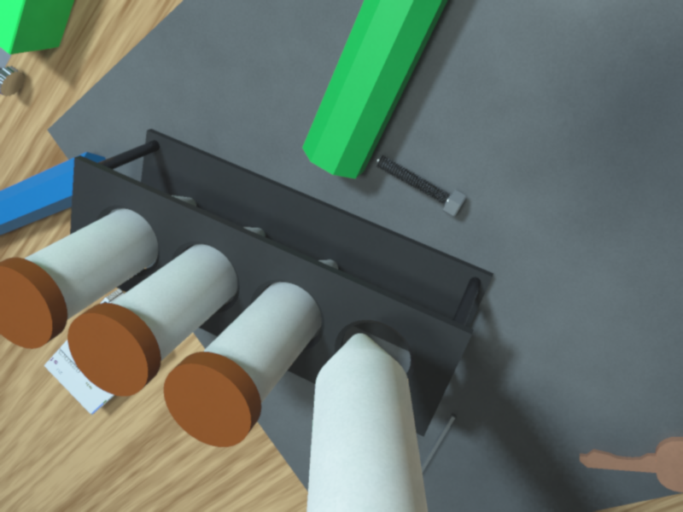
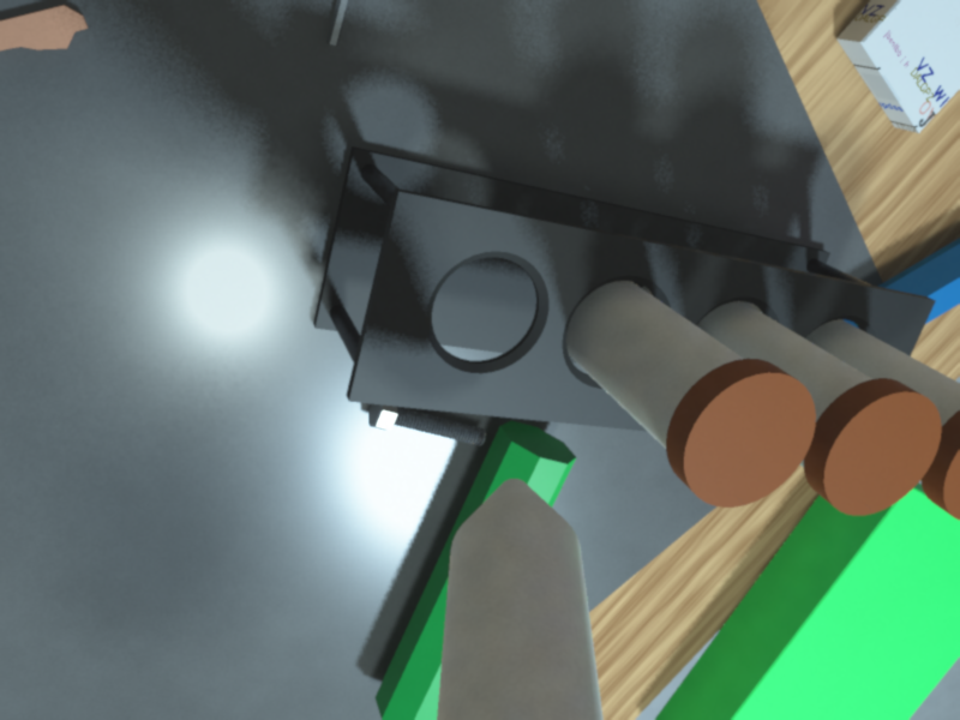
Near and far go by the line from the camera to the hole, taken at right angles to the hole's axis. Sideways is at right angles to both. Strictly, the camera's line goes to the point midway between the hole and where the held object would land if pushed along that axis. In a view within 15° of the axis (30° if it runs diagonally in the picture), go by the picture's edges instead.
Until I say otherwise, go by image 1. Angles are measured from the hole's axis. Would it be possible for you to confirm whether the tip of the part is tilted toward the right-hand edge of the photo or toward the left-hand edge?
It is tilted toward the left-hand edge.
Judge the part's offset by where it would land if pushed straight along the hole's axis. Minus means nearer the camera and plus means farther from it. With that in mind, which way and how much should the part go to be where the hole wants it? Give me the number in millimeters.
+28.5 mm
